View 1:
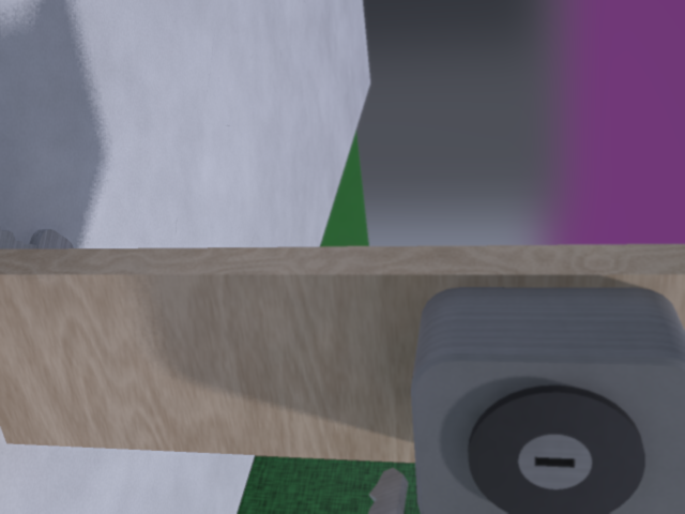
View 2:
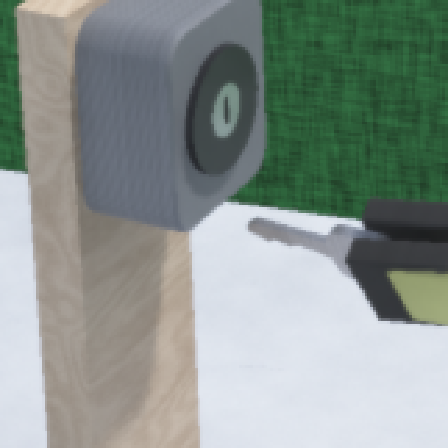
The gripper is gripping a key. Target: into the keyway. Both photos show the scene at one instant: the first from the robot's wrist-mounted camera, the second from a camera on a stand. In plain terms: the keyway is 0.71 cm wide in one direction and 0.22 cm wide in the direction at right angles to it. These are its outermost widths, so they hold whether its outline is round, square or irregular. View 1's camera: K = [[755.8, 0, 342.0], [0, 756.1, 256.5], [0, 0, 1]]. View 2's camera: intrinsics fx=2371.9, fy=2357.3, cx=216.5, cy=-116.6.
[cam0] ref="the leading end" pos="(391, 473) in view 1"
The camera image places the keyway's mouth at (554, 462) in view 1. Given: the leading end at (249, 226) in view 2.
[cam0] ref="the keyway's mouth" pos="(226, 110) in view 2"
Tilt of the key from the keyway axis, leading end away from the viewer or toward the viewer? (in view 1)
Away

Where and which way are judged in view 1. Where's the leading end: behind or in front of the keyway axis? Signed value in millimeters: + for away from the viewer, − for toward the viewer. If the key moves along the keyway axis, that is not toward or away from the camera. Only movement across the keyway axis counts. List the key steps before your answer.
View 1: leading end at (391, 473), keyway at (554, 462)
View 2: leading end at (249, 226), keyway at (226, 110)
Let g be the gap along the axis, d the offset away from view 1's camera, and s the offset to the right in view 1
s ≈ -29.4 mm
In view 1 it looks 0.7 mm out along the axis: 0.67 g + 0.74 d + 0.11 s = 0.7
In view 2 it looks 10.7 mm out along the axis: 0.89 g + 0.4 d - 0.2 s = 10.7
Solving: g = 5.1 mm, d = 0.7 mm
Answer: +0.7

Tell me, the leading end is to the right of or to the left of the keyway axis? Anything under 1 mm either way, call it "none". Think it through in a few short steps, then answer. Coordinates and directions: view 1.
Leading end at (391, 473), keyway at (554, 462)
Gap along the axis ≈ 4.8 mm
Pushed straight in, it lands at (394, 455)
Its miss has a component of 161.0 px to the left
Scale that way ≈ 5.48 px/mm
Offset = 161.0 / 5.48 = 29.4 mm
Answer: Left

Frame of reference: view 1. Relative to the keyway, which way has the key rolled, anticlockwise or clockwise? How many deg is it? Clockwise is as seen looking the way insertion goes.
Anticlockwise, 28°
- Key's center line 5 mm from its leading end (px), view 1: (387, 492)
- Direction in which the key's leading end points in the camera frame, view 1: [0.18, -0.41, 0.90]
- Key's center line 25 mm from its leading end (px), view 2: (341, 251)
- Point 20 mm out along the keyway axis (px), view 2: (302, 125)
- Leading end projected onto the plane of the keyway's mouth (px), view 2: (231, 221)
